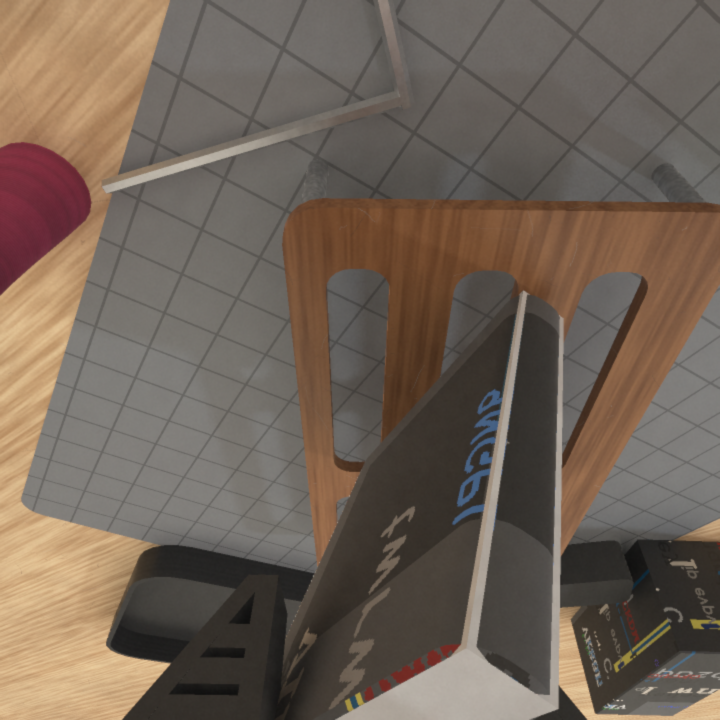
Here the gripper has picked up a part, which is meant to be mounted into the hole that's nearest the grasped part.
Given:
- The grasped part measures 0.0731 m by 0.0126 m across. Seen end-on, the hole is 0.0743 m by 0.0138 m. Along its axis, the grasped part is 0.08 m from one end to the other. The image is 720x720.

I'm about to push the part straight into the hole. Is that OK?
Not yet. Tilt the part's back end 14° to the right and 15° further from the camera, pivoting on its leading end. Roll it 28° anticlockwise, as seen from its back end. Move the part 4.6 mm to the right. Then slide it straight in.

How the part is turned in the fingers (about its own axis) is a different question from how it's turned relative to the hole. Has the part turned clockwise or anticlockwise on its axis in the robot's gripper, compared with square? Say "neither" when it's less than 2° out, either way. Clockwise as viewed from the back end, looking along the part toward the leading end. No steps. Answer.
clockwise
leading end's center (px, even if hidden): (448, 403)
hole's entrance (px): (464, 391)
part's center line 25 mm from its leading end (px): (427, 471)
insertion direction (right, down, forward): [0.01, -0.70, 0.71]
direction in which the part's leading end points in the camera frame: [0.31, -0.52, 0.80]
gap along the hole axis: 3.5 mm
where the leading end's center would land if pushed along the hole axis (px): (446, 393)
